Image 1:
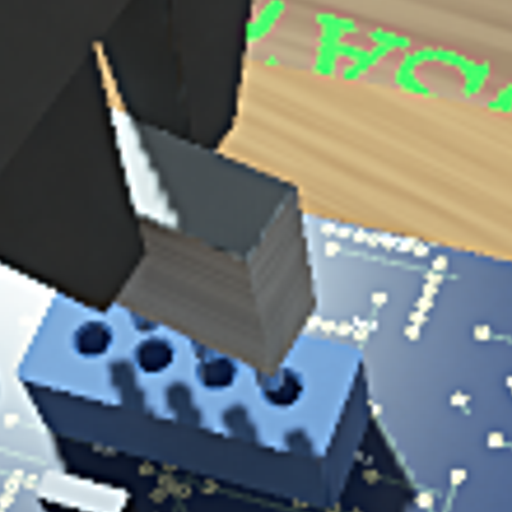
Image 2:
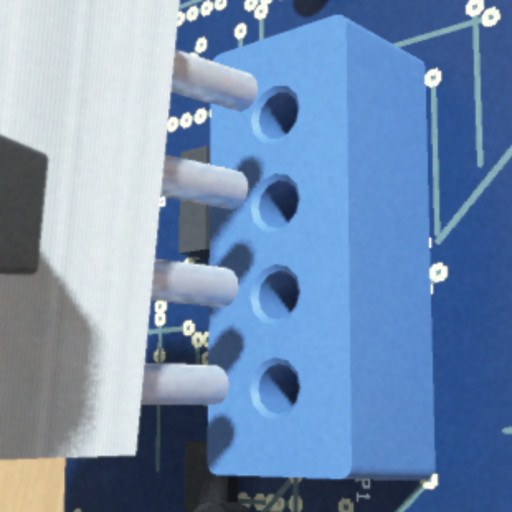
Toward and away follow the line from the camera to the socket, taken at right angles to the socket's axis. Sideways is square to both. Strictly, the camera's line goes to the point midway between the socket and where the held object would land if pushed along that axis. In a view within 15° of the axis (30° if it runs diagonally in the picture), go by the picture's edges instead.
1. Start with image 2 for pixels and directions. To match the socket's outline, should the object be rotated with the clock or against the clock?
against

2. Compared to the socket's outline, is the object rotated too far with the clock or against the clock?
with

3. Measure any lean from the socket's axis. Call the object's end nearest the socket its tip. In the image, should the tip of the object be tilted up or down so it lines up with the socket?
down

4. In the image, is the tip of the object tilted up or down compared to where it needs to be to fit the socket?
up
